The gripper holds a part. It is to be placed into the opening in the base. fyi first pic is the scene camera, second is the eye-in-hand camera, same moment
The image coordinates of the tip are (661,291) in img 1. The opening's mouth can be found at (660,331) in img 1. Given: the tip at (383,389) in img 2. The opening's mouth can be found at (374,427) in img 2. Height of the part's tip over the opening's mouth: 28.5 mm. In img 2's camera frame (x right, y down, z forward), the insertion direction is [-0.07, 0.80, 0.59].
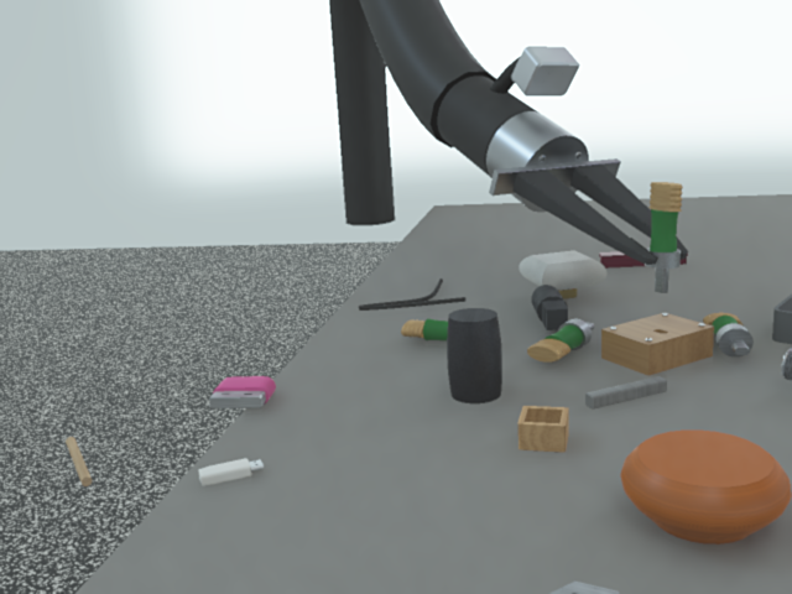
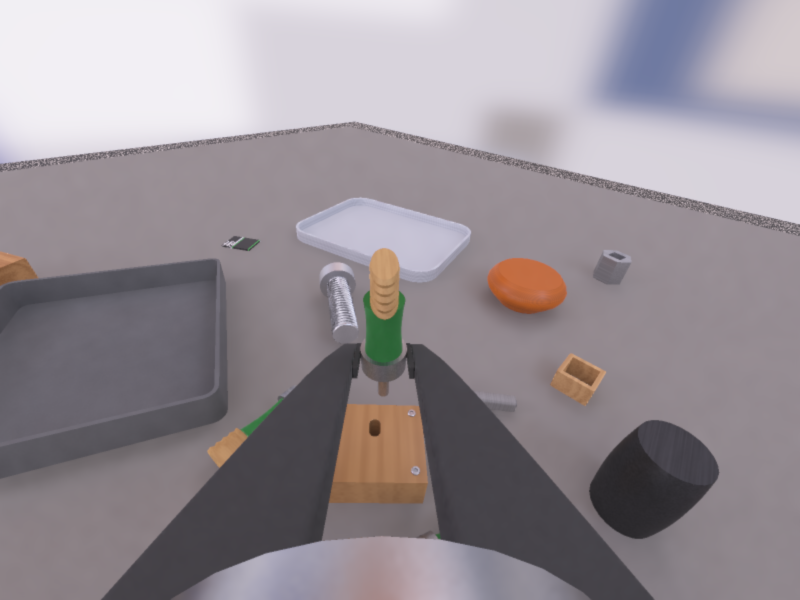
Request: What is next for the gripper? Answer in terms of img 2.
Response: Swing the part's upper end 2.2° right, pivoting on its tip. Shift the part 3.1 mm left and 2.7 mm toward the camera. Then slide it straight in.
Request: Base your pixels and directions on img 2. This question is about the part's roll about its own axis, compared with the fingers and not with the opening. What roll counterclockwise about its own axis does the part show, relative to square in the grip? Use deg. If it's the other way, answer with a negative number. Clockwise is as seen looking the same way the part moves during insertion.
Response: +1.3
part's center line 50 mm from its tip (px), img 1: (664,216)
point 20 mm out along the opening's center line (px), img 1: (661,302)
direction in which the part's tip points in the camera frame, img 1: [0.03, 0.97, 0.24]
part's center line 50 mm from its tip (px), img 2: (384,308)
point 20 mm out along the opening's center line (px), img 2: (376,404)
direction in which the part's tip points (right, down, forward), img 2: [-0.03, 0.80, 0.60]
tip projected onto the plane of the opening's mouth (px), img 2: (380,423)
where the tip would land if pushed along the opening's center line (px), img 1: (660,333)
